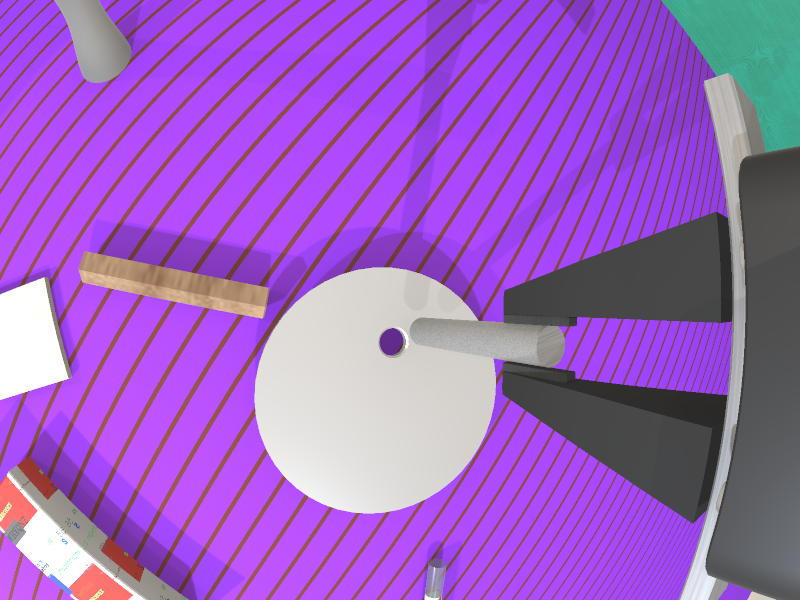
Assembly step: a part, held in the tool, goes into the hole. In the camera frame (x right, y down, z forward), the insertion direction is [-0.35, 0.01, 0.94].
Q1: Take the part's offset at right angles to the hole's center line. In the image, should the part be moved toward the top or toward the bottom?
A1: Bottom
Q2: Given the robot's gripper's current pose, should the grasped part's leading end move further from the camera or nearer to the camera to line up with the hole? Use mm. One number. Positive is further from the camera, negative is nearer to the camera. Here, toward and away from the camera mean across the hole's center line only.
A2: -7
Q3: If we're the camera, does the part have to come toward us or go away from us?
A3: toward us
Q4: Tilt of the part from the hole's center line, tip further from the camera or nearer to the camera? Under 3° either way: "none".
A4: Nearer
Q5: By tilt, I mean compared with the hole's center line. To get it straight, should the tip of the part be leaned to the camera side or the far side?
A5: Lean it 6° to the far side.
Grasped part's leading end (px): [421, 331]
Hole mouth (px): [393, 342]
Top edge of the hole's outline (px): [396, 328]
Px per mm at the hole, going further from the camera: 2.3
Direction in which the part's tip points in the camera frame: [-0.44, 0.00, 0.90]
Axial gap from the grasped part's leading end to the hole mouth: 10 mm
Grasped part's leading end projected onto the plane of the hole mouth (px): [412, 330]
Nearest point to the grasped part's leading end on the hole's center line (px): [402, 344]
